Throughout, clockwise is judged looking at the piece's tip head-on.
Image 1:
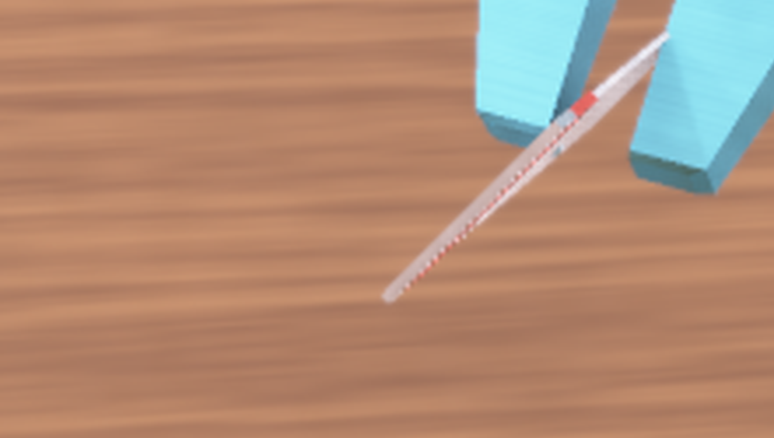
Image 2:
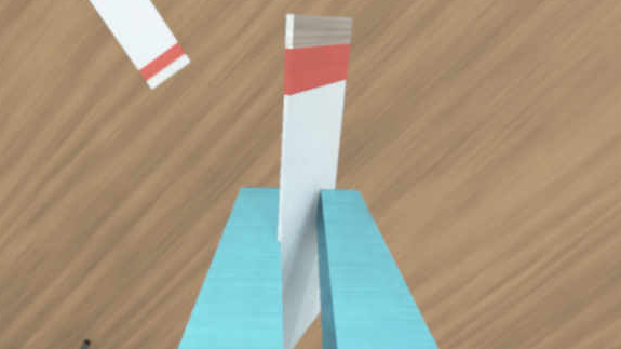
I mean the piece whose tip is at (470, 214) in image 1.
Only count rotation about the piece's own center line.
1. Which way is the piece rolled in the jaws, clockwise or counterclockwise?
clockwise
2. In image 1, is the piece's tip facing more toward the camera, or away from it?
toward
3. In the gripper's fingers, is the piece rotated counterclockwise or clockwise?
clockwise
